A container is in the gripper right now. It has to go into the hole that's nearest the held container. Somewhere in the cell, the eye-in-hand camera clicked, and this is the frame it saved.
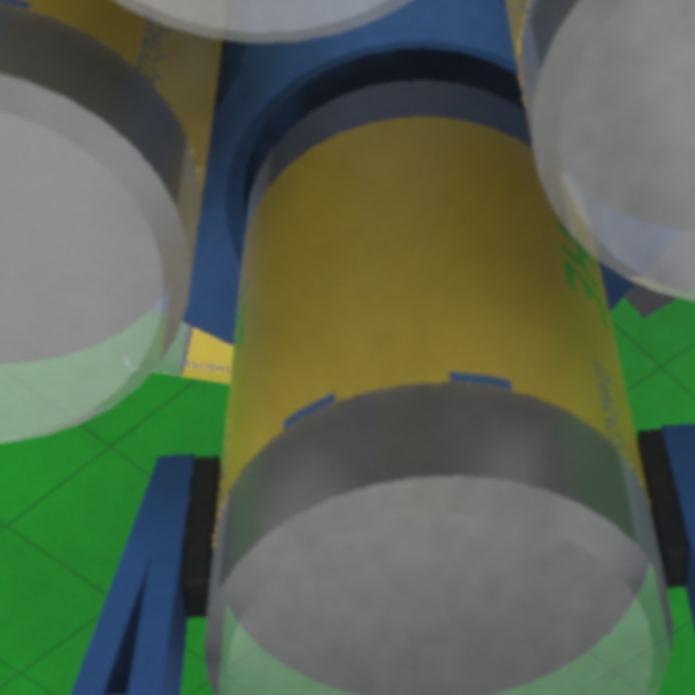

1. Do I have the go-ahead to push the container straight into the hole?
Yes. It's lined up and straight, so slide it straight in.
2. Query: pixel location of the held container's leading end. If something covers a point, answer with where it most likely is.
(416, 216)
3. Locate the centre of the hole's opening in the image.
(416, 206)
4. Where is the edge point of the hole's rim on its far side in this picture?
(425, 341)
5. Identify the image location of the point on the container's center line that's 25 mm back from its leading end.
(424, 358)
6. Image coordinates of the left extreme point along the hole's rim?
(244, 218)
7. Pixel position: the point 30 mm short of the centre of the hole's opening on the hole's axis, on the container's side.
(427, 378)
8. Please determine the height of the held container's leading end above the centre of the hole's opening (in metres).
0.0019
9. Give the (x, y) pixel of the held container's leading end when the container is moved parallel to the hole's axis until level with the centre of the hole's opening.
(415, 206)
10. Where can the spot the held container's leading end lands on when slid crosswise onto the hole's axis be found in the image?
(416, 216)
